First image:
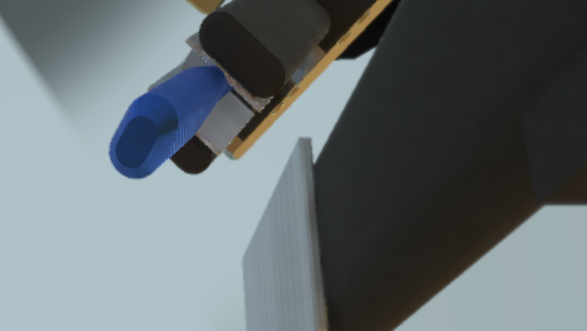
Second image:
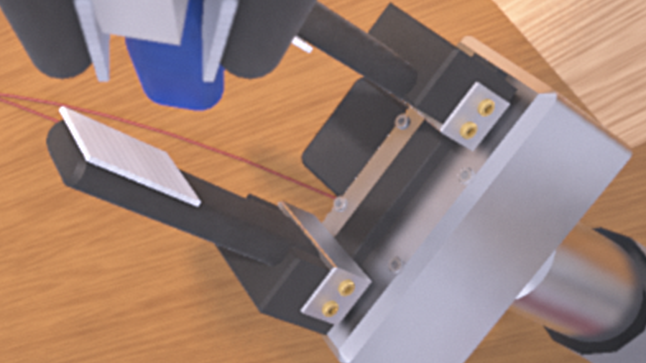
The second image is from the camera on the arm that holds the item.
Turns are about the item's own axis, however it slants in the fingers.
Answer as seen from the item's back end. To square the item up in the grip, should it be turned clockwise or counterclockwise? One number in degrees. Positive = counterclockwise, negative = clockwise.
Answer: 10
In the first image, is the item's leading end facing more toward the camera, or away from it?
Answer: toward
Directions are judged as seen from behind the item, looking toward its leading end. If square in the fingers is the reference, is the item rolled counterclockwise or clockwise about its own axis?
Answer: clockwise
